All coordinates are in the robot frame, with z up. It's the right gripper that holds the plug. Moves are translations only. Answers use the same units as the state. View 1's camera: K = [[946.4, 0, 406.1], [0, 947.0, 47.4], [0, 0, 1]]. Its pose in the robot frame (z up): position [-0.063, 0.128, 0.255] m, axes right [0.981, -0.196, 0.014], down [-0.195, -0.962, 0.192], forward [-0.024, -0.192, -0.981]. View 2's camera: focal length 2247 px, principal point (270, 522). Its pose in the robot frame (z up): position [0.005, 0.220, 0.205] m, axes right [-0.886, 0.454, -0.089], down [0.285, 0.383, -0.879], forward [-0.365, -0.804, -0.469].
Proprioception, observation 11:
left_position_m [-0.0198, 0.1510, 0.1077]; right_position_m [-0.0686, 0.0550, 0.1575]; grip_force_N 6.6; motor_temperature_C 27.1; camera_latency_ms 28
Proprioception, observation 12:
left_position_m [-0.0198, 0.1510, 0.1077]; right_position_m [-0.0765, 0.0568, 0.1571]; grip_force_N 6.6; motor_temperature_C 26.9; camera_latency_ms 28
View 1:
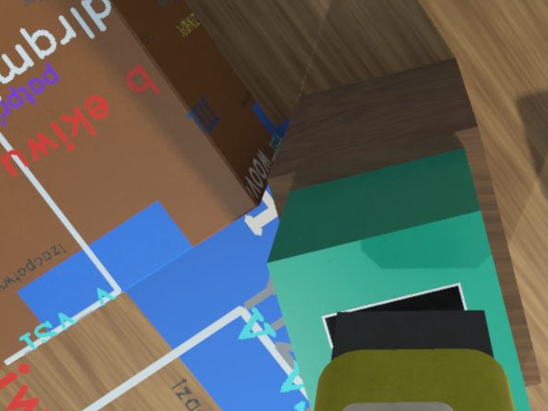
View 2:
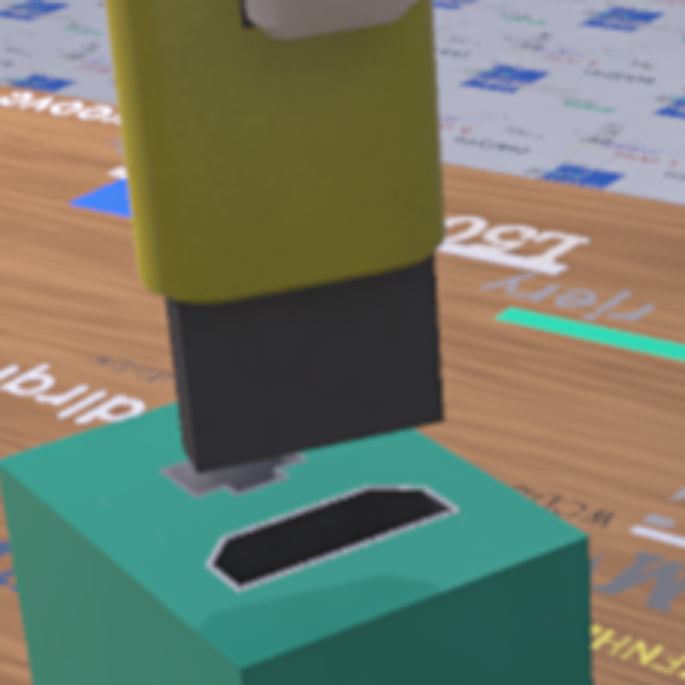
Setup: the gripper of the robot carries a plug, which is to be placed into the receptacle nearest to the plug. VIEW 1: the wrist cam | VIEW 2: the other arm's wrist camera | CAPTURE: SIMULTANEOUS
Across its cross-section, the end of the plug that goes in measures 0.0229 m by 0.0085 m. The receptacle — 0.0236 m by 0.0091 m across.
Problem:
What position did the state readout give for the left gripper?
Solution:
[-0.0198, 0.1510, 0.1077]

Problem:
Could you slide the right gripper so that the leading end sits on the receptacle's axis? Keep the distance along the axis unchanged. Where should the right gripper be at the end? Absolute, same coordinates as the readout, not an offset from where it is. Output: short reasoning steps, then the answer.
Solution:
Now at [-0.0765, 0.0568, 0.1571]
Move by [-0.0029, -0.0047, 0.0000]
x: -0.0765 - 0.0029 = -0.0794
y: 0.0568 - 0.0047 = 0.0521
z: 0.1571 + 0.0000 = 0.1571
Answer: [-0.0794, 0.0521, 0.1571]
